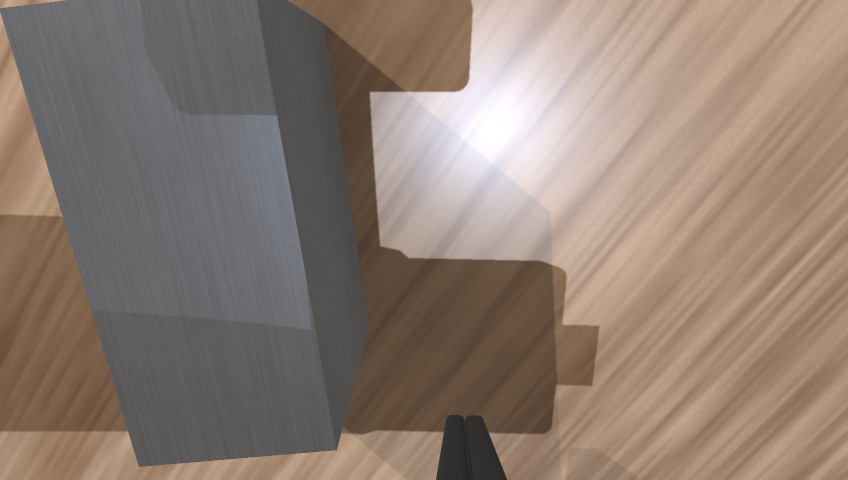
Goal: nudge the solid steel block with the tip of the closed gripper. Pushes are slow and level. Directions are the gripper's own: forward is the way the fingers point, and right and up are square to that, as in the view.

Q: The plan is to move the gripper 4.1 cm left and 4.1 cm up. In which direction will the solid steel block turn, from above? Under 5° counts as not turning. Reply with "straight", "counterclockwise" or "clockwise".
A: clockwise
